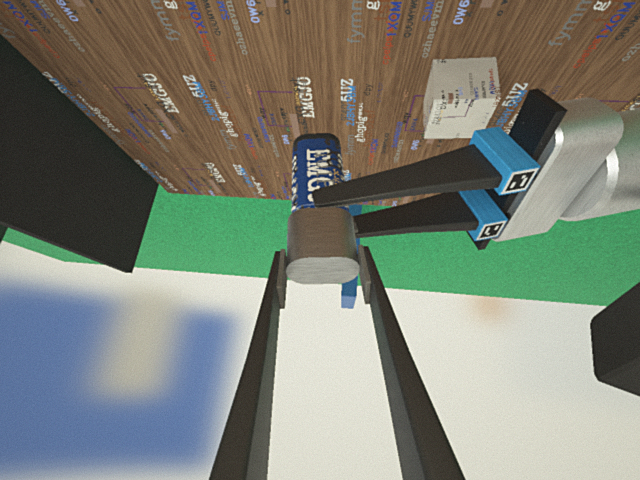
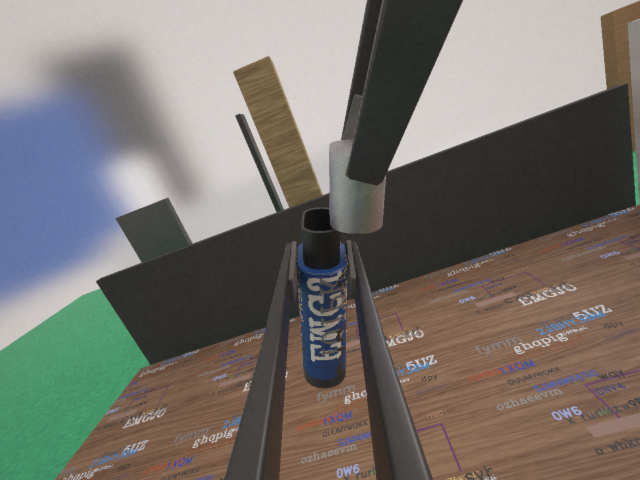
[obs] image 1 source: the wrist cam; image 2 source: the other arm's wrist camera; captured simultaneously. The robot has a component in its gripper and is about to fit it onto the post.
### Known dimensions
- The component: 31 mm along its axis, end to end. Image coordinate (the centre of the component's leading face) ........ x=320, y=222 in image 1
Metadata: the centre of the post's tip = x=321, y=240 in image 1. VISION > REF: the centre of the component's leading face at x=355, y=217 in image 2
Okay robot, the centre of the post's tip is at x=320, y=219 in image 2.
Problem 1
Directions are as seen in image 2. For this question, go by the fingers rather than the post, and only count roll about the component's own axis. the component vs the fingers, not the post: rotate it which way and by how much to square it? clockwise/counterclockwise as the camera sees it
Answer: counterclockwise, 3°

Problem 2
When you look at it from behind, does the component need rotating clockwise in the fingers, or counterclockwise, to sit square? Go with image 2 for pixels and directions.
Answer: counterclockwise
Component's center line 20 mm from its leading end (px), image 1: x=322, y=253
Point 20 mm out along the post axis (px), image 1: x=323, y=270
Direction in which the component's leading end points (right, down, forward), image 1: [-0.04, -0.77, 0.63]
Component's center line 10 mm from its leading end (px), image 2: x=355, y=196
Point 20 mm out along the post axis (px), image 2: x=319, y=174
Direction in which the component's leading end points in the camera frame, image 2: [0.03, 0.89, 0.46]
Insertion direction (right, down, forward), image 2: [0.03, 0.89, 0.46]
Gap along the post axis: 0.1 mm
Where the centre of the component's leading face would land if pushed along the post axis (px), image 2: x=355, y=217
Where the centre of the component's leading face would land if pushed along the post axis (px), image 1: x=320, y=222
